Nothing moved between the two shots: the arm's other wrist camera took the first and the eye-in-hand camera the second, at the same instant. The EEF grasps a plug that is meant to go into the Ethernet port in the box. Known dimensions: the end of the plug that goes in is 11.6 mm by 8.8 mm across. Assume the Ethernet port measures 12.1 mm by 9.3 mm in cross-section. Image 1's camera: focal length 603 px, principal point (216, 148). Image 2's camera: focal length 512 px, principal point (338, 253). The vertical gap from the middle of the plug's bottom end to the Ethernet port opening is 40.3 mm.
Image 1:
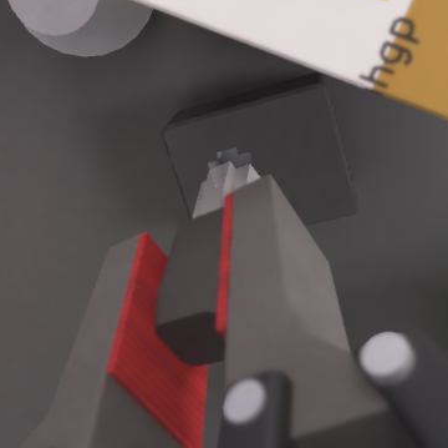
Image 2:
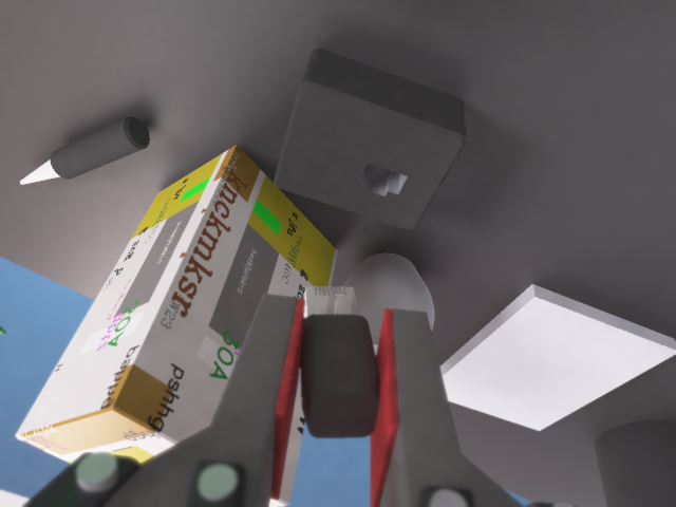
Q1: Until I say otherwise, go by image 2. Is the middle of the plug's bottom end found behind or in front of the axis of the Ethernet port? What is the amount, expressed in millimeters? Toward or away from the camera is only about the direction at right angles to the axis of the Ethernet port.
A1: Behind, 6.6 mm
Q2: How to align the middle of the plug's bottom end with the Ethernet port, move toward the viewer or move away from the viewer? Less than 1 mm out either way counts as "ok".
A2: Toward
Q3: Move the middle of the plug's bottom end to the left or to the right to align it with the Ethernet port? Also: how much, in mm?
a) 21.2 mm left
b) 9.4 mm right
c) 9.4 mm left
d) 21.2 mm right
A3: b
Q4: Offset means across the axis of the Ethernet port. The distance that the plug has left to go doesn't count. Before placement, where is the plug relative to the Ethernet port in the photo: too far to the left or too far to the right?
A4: It's too far to the left.
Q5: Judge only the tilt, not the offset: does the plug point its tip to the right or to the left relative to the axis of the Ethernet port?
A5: Left
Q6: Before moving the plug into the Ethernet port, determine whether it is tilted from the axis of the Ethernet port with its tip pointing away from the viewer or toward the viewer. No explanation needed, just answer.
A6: Away
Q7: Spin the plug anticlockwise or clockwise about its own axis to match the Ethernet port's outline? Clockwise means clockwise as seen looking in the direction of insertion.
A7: Clockwise
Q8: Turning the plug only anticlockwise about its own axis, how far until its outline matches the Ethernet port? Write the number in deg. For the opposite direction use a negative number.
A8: -12
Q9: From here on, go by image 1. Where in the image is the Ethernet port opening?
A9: (232, 169)
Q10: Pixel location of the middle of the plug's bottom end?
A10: (234, 183)
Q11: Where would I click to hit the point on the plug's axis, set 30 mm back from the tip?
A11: (209, 301)
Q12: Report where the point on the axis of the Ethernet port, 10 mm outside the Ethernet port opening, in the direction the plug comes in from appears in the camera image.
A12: (228, 181)
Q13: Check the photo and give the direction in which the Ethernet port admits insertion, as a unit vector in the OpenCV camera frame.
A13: [0.14, -0.28, 0.95]
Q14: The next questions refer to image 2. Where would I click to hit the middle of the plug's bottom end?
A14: (328, 297)
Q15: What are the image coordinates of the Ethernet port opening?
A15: (383, 179)
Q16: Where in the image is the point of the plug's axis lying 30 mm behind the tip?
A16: (339, 386)
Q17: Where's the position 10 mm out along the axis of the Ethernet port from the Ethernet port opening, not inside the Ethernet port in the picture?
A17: (380, 201)
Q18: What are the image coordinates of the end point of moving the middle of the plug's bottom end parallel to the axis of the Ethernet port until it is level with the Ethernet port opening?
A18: (348, 191)
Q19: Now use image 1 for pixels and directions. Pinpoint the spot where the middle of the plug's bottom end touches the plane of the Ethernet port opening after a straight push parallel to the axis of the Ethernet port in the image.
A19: (251, 133)
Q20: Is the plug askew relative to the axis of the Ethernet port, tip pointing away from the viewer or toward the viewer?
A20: Toward
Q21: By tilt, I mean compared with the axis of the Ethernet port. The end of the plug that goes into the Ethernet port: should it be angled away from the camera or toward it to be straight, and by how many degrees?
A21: Away from the camera, 20°
